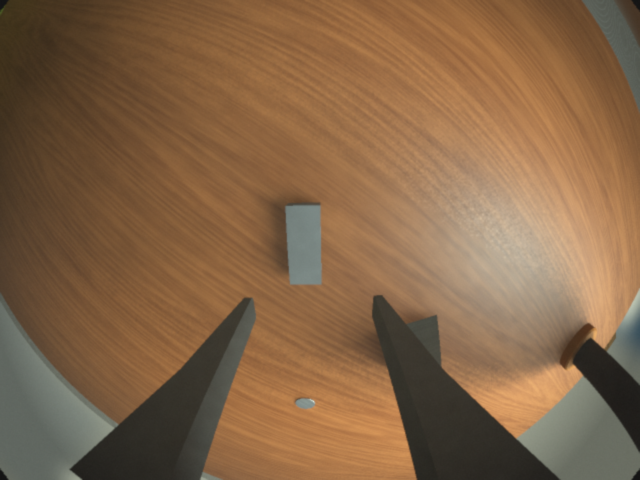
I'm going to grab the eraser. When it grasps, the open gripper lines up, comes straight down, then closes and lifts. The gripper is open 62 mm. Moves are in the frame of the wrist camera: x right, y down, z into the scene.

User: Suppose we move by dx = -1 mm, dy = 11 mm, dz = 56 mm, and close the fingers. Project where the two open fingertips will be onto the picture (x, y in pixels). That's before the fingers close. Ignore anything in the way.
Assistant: (272, 301) and (355, 299)

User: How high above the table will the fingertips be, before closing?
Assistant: 7 mm

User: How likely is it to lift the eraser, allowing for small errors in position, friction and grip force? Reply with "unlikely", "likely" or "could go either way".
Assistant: unlikely
